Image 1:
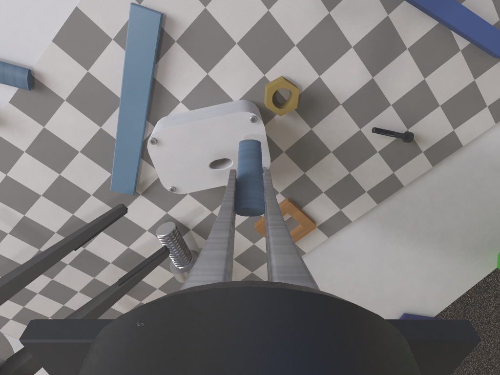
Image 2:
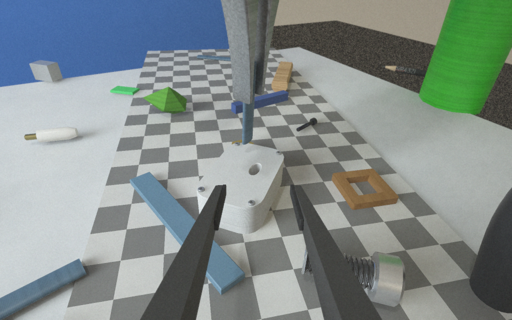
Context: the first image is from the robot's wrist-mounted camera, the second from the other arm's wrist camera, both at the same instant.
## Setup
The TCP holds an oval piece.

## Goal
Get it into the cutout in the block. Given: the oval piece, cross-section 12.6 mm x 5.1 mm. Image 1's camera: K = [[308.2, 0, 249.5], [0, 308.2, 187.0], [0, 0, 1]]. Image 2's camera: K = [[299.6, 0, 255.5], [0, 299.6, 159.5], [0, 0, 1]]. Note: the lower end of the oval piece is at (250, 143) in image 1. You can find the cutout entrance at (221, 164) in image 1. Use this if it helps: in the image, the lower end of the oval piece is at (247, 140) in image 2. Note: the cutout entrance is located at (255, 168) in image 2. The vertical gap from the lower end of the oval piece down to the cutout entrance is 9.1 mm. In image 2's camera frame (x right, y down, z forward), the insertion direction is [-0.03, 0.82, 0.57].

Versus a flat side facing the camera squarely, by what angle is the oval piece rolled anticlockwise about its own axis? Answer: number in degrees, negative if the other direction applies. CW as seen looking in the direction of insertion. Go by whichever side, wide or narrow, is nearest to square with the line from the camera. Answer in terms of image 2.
-31
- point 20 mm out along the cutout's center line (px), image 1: (221, 180)
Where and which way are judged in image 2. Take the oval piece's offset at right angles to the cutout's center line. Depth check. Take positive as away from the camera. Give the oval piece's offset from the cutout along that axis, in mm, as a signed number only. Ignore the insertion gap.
+23.9
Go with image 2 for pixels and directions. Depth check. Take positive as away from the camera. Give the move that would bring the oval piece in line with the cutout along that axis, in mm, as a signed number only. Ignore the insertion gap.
-23.9
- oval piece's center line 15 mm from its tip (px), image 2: (248, 123)
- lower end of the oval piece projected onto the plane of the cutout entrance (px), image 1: (248, 137)
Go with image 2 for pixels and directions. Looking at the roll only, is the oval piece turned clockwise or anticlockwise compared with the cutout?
clockwise
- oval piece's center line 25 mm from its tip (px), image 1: (250, 167)
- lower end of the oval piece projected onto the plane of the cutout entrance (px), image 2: (247, 150)
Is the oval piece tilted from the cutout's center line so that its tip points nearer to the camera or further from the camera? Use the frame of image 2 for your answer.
further
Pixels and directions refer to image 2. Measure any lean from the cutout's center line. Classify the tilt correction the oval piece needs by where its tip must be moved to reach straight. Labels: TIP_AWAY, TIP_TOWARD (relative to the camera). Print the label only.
TIP_TOWARD
